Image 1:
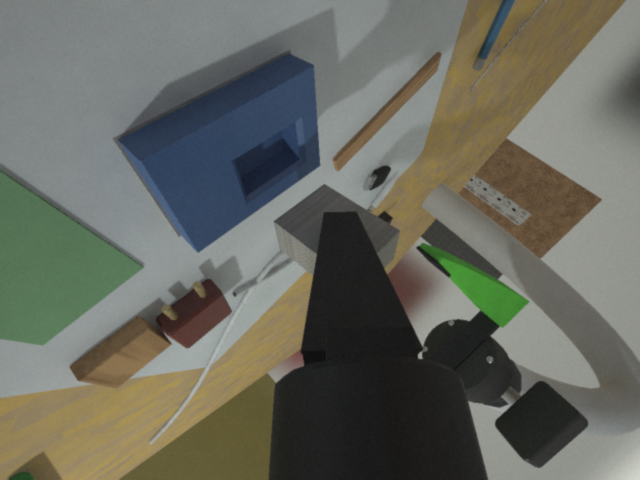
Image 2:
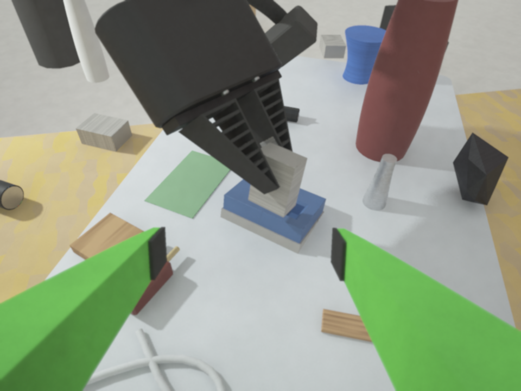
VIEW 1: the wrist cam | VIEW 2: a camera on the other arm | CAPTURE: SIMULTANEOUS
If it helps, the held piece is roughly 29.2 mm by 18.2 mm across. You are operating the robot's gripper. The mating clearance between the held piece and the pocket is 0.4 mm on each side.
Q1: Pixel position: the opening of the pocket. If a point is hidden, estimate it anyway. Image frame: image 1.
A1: (273, 161)
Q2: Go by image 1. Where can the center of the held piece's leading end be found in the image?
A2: (301, 216)
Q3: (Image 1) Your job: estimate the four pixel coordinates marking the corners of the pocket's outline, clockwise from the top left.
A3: (237, 162), (298, 123), (303, 161), (249, 198)
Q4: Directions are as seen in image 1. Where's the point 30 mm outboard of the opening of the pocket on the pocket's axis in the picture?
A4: (327, 199)
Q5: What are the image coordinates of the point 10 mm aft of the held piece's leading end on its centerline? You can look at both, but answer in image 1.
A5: (317, 227)
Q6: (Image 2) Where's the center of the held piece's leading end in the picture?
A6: (271, 203)
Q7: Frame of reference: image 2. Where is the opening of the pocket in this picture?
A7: (283, 203)
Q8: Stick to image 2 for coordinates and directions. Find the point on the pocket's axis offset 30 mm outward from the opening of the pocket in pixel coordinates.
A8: (289, 171)
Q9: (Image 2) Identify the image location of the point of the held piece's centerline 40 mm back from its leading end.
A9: (281, 154)
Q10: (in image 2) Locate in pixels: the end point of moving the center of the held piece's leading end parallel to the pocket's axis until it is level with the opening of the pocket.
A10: (269, 217)
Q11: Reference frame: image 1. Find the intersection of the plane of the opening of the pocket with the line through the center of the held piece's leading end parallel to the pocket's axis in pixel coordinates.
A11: (280, 200)
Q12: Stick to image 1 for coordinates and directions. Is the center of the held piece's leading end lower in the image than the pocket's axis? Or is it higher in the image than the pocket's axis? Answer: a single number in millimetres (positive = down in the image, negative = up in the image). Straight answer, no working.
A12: +11.3
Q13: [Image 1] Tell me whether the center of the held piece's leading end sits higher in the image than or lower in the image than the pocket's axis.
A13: lower
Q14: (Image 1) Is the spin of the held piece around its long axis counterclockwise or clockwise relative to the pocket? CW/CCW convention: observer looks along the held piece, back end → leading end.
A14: clockwise
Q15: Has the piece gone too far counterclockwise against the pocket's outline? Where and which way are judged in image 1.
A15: No
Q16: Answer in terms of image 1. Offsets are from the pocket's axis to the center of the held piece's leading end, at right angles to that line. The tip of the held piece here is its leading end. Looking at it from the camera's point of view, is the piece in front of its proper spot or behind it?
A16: behind
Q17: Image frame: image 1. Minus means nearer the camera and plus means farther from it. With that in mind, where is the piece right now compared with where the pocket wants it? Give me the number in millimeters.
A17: +19.0 mm
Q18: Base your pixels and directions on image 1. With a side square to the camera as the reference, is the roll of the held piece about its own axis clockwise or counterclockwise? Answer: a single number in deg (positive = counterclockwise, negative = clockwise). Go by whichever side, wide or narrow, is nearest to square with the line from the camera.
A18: -30.2
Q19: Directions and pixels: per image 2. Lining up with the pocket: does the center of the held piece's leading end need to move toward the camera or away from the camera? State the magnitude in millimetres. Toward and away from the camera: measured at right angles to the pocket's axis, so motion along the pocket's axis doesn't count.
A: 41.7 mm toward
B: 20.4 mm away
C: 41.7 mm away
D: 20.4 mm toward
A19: B
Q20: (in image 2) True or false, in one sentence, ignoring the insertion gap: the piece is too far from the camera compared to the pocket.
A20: False, it is not too far from the camera.
